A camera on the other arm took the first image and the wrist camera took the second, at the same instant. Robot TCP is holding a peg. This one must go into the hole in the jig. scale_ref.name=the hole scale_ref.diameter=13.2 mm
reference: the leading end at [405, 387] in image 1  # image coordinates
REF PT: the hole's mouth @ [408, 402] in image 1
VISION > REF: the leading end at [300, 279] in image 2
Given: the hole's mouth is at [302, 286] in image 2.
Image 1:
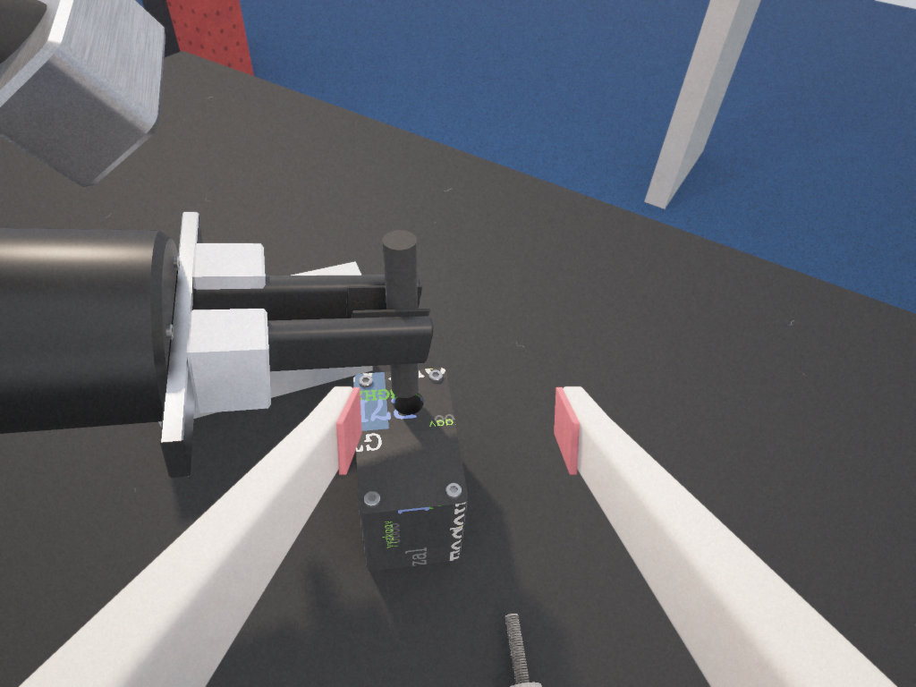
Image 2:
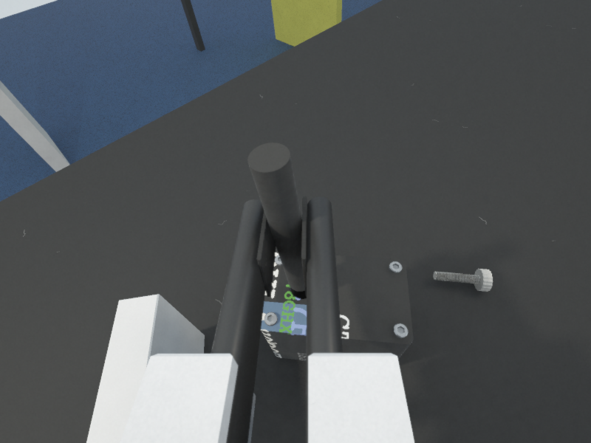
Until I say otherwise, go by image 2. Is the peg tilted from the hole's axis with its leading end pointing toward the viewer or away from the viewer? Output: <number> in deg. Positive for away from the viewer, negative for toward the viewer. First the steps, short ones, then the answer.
If it were straight, the peg would be seen about 26° from end-on
It's seen about 26° from end-on
Its tail end leans 26 - 26 = 0°
=> 0

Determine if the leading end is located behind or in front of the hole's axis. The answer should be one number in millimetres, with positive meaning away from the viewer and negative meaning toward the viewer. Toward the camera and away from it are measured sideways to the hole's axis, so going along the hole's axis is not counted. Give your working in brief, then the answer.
Image 2: leading end at [300, 279], hole at [302, 286]
Image 1: leading end at [405, 387], hole at [408, 402]
Let g be the gap along the axis, d the offset away from image 2's camera, and s the offset to the right in image 2
s ≈ -0.8 mm
In image 2 it looks 3.2 mm out along the axis: 0.42 g + 0.91 d + 0.01 s = 3.2
In image 1 it looks 6.4 mm out along the axis: 0.61 g + 0.26 d - 0.75 s = 6.4
Solving: g = 10.0 mm, d = -1.1 mm
=> -1.1

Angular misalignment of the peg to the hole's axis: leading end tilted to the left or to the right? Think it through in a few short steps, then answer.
Leading end at [300, 279]
50 mm back along its center line: [284, 217]
If it were straight, that would be at [290, 216]
The difference has a component of 5.9 px to the left
At about 2.86 px/mm, that's 5.9 / 2.86 = 2.1 mm
Its tail end leans asin(2.1 / 50) = 2° that way, so its leading end points to the right
=> Right
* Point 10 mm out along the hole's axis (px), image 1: [408, 388]
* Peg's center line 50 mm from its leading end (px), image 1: [401, 300]
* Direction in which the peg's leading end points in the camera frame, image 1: [-0.04, 0.71, 0.70]
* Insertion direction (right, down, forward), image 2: [0.08, 0.59, 0.81]
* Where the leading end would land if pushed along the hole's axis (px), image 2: [301, 288]
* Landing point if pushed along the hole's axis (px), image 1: [405, 401]

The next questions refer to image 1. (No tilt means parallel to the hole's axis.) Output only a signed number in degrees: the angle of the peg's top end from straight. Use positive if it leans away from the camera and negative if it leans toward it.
2

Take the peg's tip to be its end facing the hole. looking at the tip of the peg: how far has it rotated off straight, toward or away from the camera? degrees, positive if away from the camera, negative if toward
-2°
